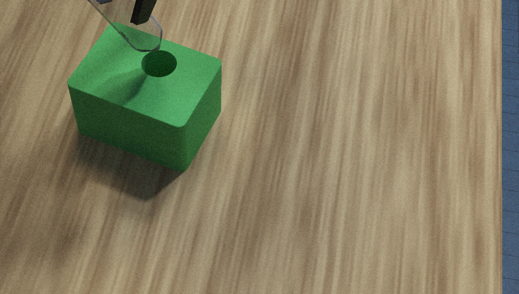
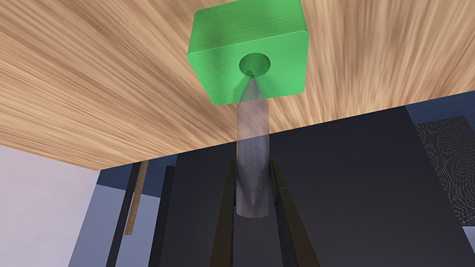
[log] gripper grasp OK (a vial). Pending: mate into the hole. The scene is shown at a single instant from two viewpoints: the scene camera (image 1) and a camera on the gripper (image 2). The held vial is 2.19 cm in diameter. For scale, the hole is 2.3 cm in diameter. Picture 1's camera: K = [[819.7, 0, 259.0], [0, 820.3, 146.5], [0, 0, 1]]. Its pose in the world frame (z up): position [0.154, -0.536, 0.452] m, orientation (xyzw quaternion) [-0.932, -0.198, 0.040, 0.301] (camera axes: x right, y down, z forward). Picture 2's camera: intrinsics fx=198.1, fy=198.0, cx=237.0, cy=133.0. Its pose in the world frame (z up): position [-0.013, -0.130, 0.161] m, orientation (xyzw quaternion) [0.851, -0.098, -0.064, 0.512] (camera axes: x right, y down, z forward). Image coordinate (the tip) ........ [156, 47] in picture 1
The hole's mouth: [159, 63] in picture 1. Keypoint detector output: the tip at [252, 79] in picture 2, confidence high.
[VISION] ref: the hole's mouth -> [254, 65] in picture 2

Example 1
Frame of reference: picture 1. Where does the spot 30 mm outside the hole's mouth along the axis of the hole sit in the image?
[156, 31]
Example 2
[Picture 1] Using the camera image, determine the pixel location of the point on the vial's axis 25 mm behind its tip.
[142, 31]
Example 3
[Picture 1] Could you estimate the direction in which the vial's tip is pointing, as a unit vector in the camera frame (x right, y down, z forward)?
[0.21, 0.25, 0.94]
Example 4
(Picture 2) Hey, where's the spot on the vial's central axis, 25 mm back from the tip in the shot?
[252, 115]
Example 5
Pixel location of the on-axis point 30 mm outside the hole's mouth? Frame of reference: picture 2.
[256, 98]
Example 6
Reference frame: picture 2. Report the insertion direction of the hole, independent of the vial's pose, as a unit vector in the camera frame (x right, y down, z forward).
[0.01, -0.88, 0.47]
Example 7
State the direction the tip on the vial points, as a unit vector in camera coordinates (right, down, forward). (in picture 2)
[0.01, -1.00, 0.05]
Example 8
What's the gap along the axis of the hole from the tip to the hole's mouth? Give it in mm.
14.1 mm
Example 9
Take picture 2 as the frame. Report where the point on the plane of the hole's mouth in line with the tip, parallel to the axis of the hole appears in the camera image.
[252, 65]
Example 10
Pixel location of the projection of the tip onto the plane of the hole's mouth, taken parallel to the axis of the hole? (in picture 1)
[157, 61]
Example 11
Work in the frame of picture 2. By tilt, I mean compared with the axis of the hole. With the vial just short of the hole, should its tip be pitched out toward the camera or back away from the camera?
Back away from the camera
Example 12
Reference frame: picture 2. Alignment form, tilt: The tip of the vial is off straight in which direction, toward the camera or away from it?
The tip is off straight by 25° toward the camera.
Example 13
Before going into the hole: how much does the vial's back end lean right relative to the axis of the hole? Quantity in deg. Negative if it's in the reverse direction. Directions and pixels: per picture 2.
-2
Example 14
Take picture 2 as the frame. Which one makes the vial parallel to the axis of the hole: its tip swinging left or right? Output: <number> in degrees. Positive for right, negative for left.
-2
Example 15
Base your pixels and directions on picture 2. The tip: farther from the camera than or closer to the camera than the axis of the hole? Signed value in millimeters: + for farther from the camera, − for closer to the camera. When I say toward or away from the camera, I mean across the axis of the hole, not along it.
-0.5
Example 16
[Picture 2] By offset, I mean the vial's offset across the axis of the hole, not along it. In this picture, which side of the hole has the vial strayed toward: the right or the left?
It has strayed toward the left.
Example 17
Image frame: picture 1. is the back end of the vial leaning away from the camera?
no
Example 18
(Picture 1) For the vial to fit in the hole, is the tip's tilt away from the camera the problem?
Yes
